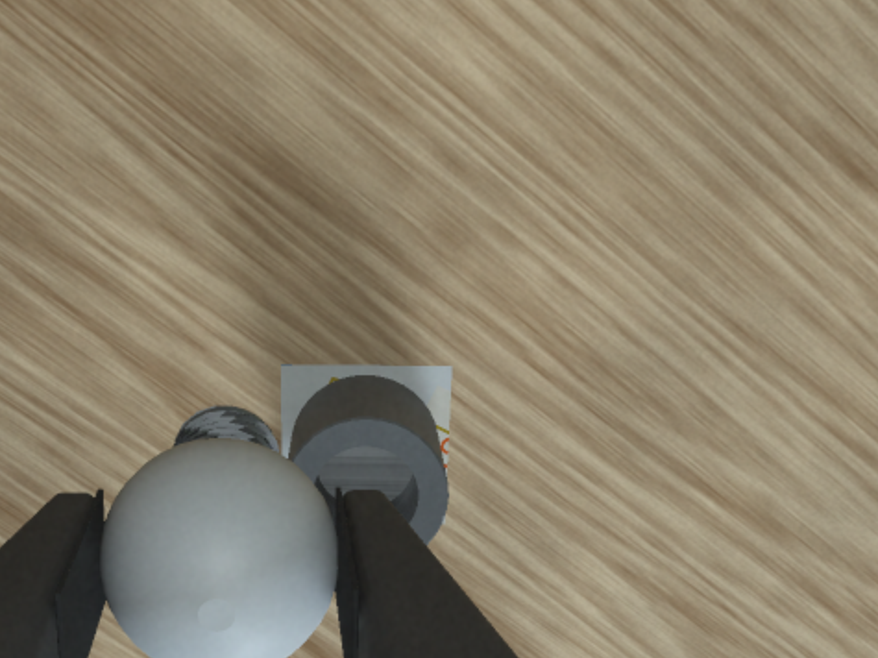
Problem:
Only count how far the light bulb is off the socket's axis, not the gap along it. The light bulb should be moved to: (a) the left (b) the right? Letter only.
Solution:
b
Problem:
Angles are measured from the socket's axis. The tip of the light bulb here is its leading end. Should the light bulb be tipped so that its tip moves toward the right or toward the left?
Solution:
Its tip should move toward the right.
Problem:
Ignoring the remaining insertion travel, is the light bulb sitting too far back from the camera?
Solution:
No.
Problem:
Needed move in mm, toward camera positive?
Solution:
-11.2 mm
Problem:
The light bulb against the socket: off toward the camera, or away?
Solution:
toward the camera
